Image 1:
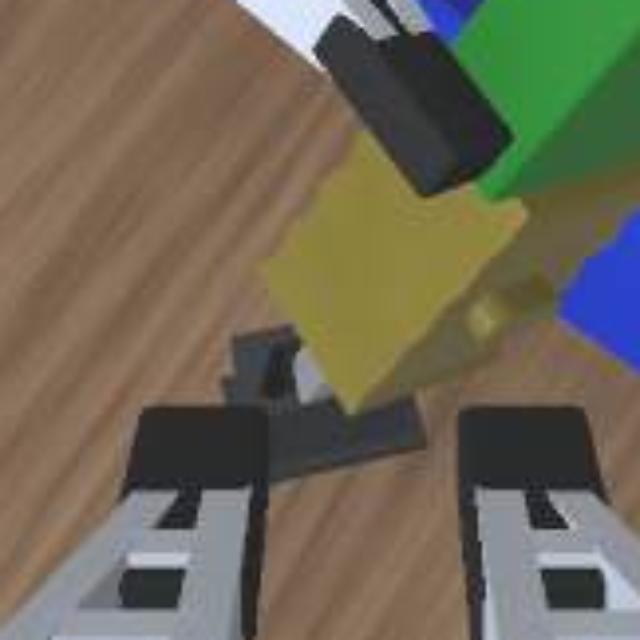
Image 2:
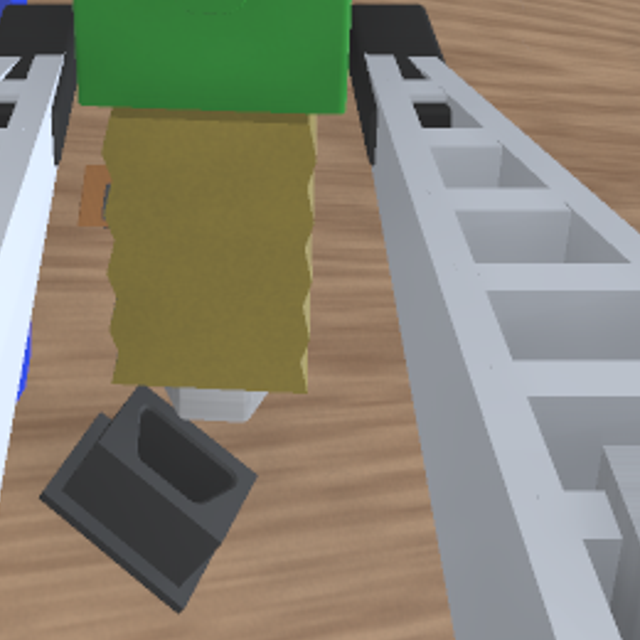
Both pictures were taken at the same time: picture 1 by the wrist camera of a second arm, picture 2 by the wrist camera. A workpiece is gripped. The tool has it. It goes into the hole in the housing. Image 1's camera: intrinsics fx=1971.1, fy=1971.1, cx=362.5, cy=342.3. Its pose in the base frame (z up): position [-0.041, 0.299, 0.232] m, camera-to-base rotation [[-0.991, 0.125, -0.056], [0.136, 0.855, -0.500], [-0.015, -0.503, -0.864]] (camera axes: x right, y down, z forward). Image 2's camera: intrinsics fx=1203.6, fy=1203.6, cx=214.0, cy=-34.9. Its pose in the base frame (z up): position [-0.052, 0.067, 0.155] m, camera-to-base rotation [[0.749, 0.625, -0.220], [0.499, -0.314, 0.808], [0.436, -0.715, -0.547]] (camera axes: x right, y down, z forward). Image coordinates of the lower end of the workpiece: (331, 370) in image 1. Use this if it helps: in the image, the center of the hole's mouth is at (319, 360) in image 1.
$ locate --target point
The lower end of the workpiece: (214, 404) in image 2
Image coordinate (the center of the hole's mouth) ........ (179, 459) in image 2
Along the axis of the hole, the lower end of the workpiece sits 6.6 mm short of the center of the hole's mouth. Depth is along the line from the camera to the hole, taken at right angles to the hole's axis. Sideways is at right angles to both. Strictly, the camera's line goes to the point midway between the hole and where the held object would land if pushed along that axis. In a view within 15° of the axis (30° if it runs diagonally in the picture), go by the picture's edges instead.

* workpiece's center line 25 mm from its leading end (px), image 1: (431, 255)
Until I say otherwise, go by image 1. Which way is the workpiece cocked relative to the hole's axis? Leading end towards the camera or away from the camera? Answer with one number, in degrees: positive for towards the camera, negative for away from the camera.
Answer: 4
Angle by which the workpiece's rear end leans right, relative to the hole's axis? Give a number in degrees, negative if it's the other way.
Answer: 29
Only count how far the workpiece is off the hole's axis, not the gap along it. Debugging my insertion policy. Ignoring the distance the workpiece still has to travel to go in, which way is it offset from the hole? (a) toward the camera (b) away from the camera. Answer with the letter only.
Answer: a
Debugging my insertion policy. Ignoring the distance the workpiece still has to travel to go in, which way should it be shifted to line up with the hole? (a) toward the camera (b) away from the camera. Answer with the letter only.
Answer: b
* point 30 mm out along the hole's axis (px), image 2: (282, 339)
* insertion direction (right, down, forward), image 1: [0.01, 0.50, 0.86]
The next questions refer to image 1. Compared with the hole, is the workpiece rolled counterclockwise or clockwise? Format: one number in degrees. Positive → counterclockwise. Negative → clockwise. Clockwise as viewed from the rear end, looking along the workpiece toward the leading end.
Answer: 20
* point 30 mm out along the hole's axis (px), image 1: (310, 229)
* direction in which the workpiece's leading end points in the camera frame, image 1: [-0.46, 0.53, 0.71]
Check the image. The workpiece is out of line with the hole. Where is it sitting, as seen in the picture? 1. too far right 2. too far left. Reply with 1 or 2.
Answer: 1
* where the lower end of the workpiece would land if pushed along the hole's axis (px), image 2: (194, 428)
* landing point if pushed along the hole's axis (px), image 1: (333, 395)
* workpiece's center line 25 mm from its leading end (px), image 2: (214, 254)
